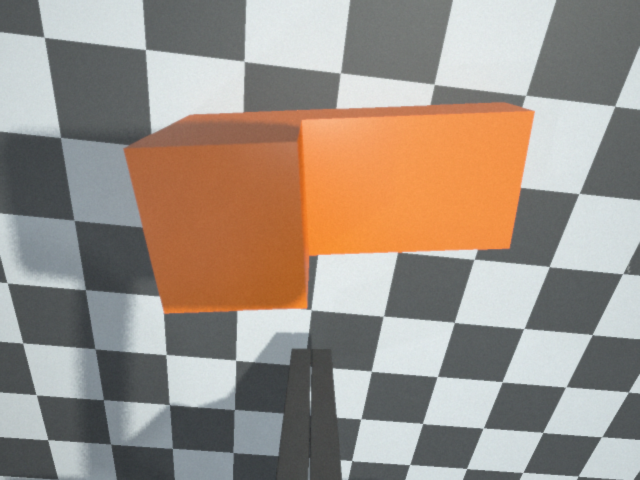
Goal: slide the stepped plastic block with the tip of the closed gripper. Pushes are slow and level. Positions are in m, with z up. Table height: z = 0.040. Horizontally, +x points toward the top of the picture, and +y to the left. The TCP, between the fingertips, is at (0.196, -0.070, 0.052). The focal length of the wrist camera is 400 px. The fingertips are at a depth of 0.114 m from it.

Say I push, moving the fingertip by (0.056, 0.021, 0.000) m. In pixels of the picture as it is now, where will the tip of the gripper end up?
(213, 181)

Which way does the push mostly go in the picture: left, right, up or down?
up

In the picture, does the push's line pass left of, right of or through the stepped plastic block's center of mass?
Left of it

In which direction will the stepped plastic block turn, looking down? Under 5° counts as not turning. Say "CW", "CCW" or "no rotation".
CW

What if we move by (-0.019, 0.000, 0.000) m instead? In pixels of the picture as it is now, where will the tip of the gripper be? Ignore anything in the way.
(311, 419)

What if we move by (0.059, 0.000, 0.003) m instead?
(308, 172)

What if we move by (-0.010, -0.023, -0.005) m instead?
(386, 383)
